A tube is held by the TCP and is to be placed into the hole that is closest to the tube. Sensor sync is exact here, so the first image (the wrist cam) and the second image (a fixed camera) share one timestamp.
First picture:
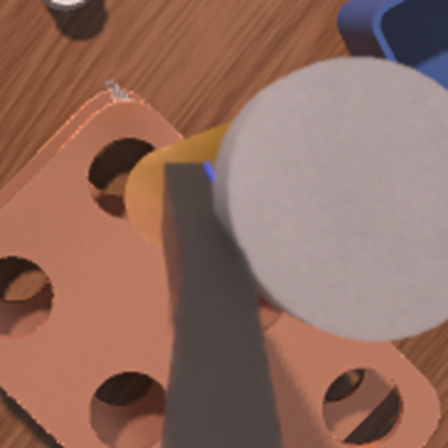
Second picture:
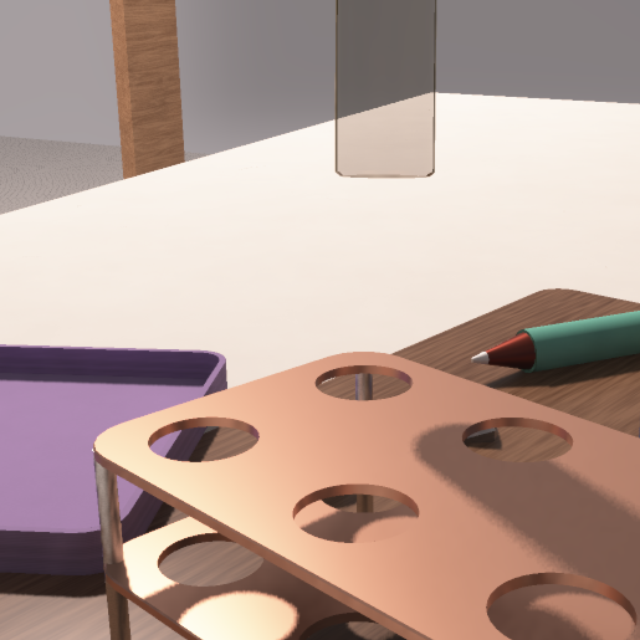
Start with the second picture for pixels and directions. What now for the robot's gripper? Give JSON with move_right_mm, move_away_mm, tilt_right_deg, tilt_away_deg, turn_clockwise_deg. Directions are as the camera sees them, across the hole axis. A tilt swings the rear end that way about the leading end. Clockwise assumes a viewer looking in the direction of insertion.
{"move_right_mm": -5.7, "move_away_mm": -6.3, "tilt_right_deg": -1, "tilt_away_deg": -13, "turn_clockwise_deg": 0}
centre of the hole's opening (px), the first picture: [129, 179]
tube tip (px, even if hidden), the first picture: [174, 198]
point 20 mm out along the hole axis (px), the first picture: [136, 193]
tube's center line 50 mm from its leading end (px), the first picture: [214, 197]
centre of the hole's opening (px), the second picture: [364, 382]
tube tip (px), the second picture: [384, 176]
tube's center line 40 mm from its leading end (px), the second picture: [386, 16]
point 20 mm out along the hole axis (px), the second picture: [363, 310]
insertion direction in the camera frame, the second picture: [0.00, 0.94, 0.34]
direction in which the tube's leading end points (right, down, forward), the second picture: [-0.01, 0.99, 0.11]
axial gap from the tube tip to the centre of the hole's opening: 5.41 cm
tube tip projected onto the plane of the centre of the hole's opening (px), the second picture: [385, 373]
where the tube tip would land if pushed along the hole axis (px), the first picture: [147, 158]
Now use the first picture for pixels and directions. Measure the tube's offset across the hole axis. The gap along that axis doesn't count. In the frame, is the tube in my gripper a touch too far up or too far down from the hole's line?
up
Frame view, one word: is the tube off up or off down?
up
